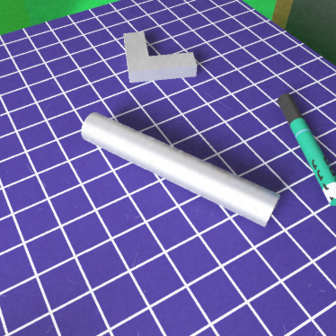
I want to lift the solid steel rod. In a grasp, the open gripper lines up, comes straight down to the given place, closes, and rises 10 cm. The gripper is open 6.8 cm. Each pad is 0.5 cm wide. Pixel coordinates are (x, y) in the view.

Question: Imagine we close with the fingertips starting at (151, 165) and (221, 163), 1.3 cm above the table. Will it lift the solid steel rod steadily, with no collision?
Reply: No.
